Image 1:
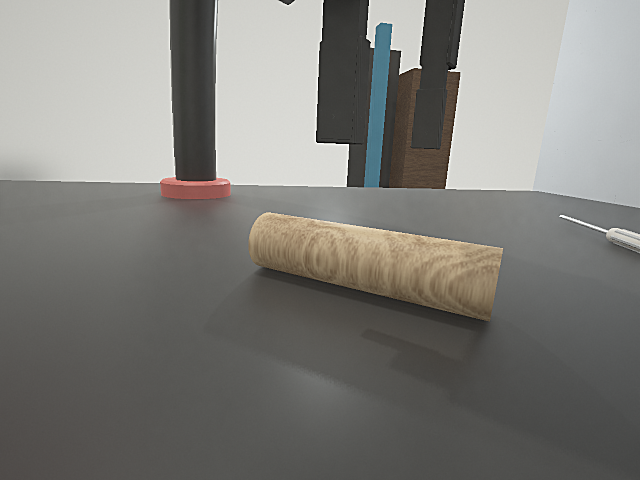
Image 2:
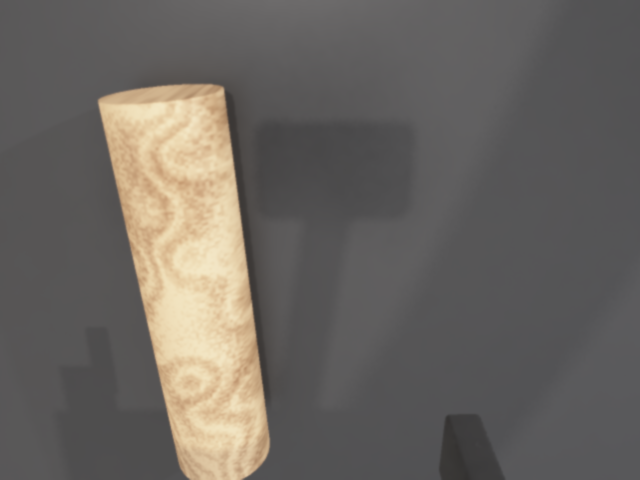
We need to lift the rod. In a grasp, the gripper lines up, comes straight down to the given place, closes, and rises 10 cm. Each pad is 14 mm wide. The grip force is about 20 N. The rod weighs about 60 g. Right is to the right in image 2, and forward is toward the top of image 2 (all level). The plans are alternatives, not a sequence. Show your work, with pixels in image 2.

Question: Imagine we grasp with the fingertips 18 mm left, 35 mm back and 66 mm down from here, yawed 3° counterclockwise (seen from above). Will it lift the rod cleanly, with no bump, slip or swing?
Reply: Open fingertips: (61, 389) and (342, 375)
Their height above the table: 6 mm
Way in: clear.
The fingers overlap it by 26 mm from their tips.
Width at the pads: 32 mm
Once gripped, the pads press on it head-on.
Weight: about 60 g
Center of mass: (198, 297), 40 mm horizontally from the middle of where it's gripped
The pads can hold that.
Answer: Yes

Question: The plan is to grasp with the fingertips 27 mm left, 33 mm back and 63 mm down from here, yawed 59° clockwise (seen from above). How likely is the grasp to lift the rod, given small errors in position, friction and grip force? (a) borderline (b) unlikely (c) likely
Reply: Open fingertips: (77, 273) and (252, 474)
Their height above the table: 9 mm
Way in: clear.
The fingers overlap it by 23 mm from their tips.
They meet a corner or a slope.
That's too steep for friction to hold.
Answer: b

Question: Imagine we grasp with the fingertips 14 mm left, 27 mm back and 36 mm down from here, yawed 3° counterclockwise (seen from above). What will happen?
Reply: Open fingertips: (26, 430) and (360, 414)
Their height above the table: 36 mm
Way in: clear.
Between the pads: nothing. They close 3 mm short of it.
Answer: The fingers miss it, and close on air.
